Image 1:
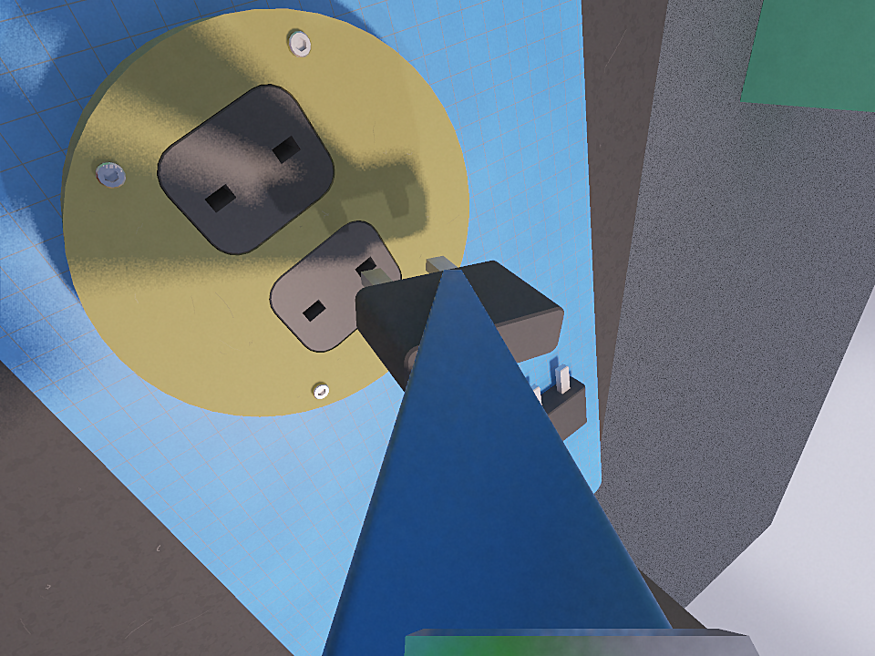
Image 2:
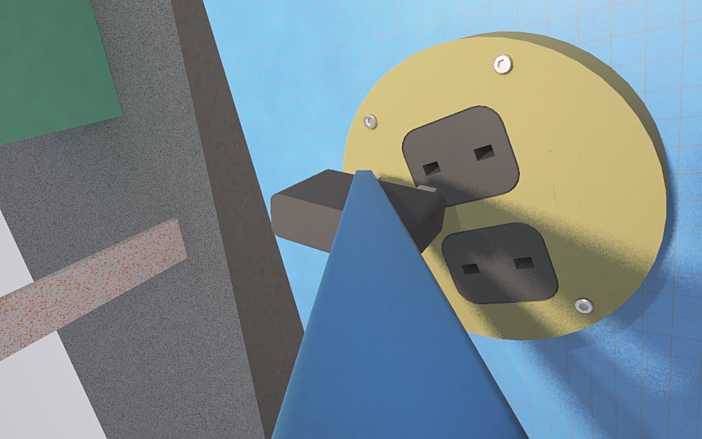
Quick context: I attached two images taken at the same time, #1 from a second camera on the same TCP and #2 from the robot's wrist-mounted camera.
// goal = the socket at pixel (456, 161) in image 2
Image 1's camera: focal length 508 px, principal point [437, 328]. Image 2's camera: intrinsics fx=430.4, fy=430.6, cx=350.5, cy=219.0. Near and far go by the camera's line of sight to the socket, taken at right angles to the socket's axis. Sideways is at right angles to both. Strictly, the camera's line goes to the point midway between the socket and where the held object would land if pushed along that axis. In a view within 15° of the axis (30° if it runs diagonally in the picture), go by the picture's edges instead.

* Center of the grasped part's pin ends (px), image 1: [402, 268]
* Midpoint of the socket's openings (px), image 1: [340, 288]
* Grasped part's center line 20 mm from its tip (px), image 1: [433, 297]
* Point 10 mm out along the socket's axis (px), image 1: [354, 299]
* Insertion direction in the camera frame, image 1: [-0.56, -0.40, 0.72]
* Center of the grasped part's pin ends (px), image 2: [400, 185]
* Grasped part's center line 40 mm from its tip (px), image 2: [348, 222]
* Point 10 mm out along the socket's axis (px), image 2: [445, 169]
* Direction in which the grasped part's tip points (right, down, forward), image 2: [0.48, -0.34, 0.80]
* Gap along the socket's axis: 14 mm
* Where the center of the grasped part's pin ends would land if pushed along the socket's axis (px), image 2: [417, 173]
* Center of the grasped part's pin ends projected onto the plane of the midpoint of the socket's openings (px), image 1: [380, 255]
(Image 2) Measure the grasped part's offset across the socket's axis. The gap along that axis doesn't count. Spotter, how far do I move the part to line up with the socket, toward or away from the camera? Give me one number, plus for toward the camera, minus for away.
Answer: +17 mm
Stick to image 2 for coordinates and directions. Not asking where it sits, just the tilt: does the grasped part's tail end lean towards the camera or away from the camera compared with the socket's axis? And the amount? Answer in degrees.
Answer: Towards, 7 degrees
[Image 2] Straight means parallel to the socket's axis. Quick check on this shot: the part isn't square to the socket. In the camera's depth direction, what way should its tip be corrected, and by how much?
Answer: Toward the camera, 7°
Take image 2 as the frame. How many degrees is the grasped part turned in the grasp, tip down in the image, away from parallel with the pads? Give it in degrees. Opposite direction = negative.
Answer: 5
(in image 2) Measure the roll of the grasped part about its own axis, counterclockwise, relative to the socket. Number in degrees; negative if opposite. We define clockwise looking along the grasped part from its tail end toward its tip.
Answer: -28
